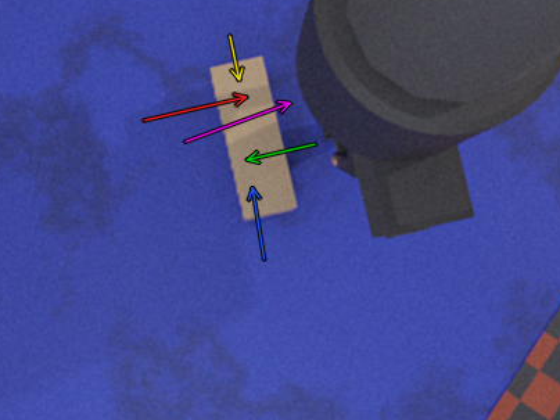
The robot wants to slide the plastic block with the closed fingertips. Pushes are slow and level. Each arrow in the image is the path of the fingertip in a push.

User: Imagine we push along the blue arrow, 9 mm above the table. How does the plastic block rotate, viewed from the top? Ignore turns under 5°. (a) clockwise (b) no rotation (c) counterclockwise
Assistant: b
